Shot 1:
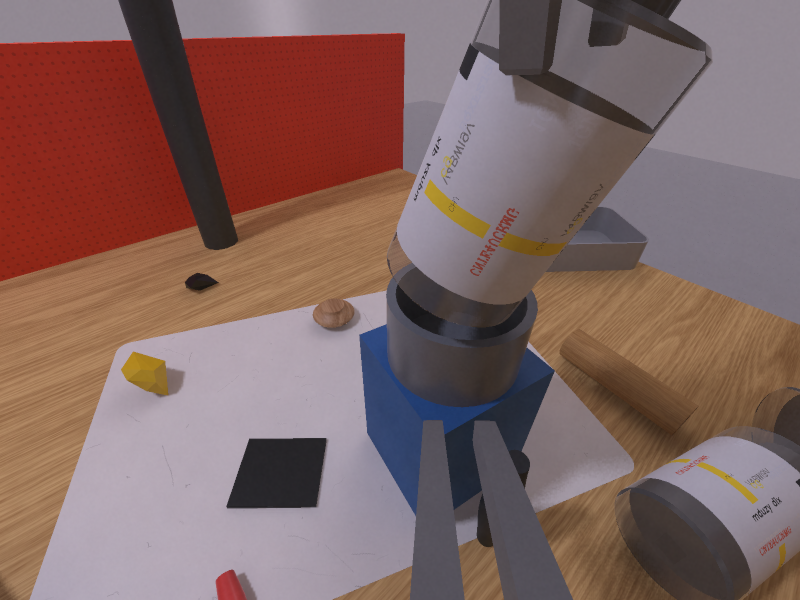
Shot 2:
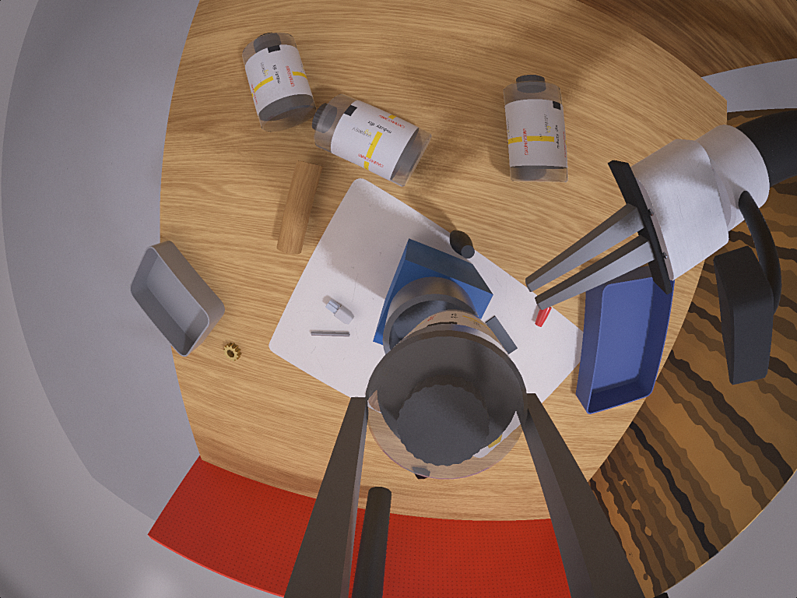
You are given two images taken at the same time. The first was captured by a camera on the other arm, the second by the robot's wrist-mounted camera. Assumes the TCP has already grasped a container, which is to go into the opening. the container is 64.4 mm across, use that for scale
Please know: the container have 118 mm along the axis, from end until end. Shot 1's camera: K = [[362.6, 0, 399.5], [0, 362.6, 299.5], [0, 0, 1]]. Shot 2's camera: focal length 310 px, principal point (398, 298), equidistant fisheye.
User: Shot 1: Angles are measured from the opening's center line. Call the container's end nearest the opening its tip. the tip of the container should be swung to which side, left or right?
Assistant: right
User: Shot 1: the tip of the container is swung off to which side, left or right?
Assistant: left
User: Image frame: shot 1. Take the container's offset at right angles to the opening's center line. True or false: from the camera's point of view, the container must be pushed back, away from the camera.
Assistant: True
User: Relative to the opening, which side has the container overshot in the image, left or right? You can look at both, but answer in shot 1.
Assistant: Left
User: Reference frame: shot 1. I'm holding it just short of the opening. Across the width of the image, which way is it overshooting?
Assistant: To the left.
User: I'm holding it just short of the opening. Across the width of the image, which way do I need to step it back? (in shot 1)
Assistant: To the right.
